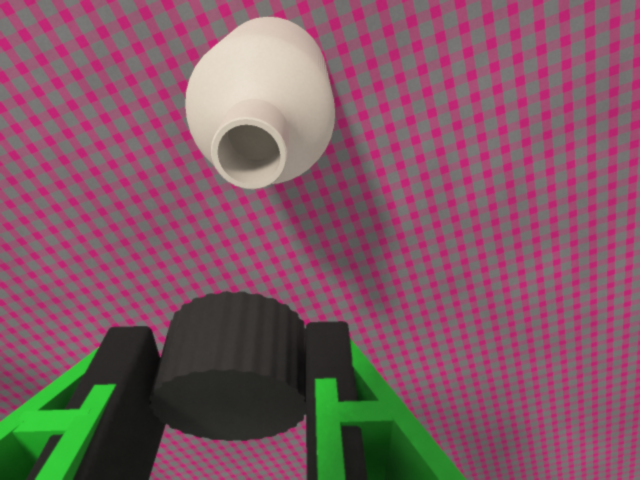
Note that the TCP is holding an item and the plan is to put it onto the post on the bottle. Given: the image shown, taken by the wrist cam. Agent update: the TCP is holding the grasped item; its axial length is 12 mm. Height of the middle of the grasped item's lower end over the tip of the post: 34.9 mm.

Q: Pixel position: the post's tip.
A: (249, 155)
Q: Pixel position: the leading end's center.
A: (239, 334)
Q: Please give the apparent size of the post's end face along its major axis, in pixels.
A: 78 px
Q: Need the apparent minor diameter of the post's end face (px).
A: 70 px
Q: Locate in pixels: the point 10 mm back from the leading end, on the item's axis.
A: (232, 393)
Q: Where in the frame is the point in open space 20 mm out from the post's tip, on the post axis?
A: (236, 198)
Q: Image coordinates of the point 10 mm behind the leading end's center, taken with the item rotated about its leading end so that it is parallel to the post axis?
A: (230, 385)
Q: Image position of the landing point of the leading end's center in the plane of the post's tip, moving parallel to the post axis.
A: (259, 225)
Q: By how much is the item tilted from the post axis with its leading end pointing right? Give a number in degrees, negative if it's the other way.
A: -3
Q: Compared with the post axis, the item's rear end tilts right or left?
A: right
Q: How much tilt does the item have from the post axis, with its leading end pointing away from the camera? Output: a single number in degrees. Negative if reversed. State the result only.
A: -10
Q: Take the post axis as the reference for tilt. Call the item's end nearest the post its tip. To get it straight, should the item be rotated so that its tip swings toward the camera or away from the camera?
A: Away from the camera
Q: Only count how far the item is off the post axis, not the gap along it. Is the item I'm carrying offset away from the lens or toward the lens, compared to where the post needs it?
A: It's offset away from the lens.
